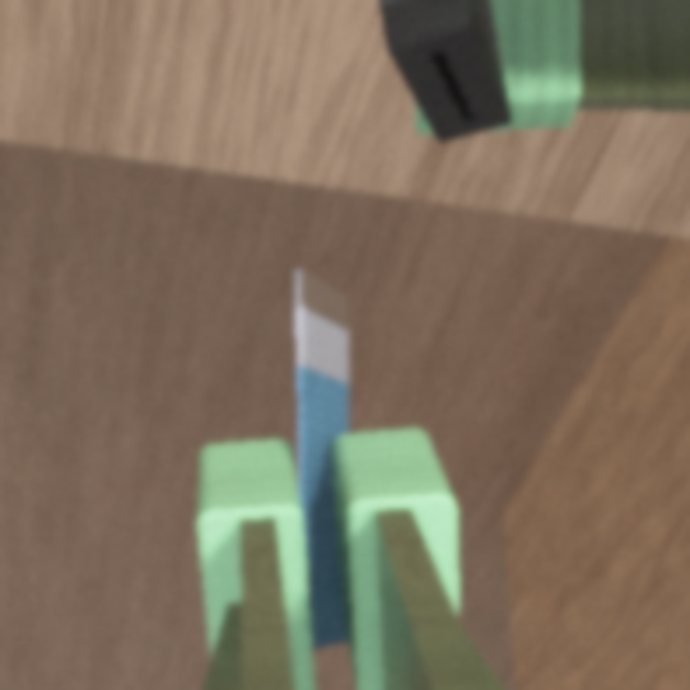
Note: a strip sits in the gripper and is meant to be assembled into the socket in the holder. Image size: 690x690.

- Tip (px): [323, 283]
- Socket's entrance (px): [454, 90]
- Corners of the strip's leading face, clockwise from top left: [296, 269], [302, 268], [347, 296], [342, 297]
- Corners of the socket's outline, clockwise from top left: [431, 55], [442, 52], [474, 121], [464, 124]
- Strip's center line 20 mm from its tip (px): [325, 468]
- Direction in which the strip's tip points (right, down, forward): [0.00, -1.00, 0.09]
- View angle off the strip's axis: 79.0°
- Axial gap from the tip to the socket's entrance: 18.1 mm
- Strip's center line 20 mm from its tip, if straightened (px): [348, 462]
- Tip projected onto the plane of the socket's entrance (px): [301, 132]
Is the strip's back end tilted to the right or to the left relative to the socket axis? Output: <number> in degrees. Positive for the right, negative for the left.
-7.5
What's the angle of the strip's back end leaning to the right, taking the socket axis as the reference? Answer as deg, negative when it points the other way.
-7.5
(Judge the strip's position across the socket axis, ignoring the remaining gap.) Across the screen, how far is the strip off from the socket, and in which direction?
16.6 mm to the left
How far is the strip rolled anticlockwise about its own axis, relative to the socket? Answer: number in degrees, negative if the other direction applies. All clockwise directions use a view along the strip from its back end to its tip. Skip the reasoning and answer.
0.8
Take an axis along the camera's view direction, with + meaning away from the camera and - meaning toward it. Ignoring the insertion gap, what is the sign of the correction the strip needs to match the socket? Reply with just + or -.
-
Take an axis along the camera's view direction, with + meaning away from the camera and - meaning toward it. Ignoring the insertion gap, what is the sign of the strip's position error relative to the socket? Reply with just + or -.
+
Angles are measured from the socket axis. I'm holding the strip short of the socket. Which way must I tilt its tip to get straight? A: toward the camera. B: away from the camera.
B
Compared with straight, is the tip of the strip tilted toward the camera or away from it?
The tip is tilted 7.9° toward the camera.
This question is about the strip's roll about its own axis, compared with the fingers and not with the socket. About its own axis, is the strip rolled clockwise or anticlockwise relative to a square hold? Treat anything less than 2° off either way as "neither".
Anticlockwise
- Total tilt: 10.9°
